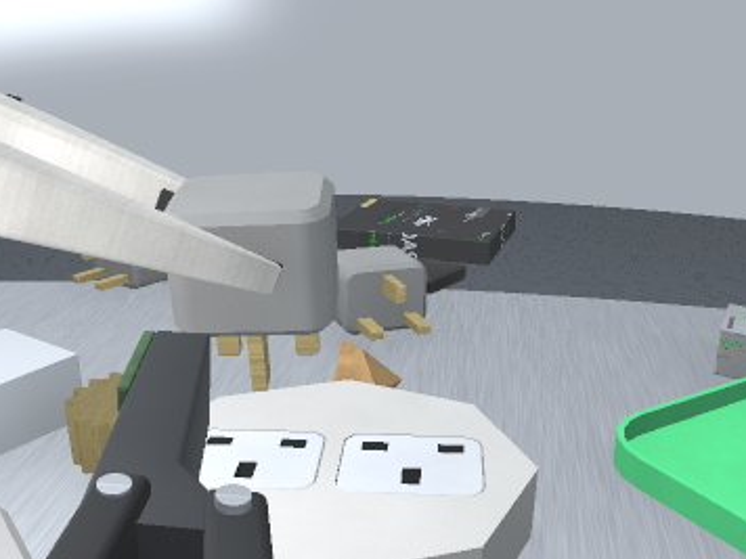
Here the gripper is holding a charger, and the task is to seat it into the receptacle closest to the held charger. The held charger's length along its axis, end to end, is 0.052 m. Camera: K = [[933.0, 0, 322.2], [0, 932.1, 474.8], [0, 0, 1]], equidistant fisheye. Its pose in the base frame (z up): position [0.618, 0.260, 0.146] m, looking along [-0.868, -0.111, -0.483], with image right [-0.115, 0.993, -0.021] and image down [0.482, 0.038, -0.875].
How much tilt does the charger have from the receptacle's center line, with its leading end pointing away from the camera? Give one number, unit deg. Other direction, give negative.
8.7
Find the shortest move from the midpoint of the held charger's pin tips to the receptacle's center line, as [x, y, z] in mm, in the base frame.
[1.0, -5.4, 0.0]
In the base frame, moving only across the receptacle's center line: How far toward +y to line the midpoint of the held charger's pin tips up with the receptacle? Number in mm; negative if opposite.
-5.4
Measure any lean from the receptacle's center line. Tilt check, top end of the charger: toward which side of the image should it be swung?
Right
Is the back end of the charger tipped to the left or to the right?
left
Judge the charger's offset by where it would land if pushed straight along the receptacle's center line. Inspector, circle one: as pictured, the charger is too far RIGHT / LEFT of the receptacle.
Right
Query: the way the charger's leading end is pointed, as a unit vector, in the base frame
[-0.16, 0.01, -0.99]
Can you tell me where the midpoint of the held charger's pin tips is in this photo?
[265, 369]
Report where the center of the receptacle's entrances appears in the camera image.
[250, 457]
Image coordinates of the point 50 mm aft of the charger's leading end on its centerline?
[248, 198]
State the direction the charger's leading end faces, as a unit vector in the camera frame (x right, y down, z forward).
[0.05, 0.79, 0.61]
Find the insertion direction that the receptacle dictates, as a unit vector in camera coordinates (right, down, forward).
[0.02, 0.88, 0.48]
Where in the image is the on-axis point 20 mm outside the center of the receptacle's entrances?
[246, 392]
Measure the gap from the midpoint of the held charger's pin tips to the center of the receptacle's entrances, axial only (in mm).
26.6 mm
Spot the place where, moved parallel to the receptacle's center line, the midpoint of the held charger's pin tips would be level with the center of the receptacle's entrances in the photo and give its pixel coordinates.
[269, 456]
